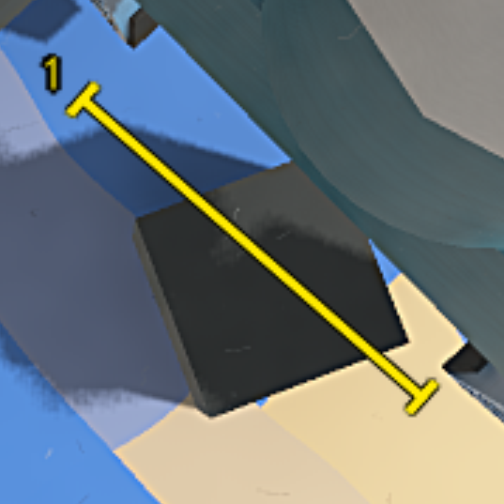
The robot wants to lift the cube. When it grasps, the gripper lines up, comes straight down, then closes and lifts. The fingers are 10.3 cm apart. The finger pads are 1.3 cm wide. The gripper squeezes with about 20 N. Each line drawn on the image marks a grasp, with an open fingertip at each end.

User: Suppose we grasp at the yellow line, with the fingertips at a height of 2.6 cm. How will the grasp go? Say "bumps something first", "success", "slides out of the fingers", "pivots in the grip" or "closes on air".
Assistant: success
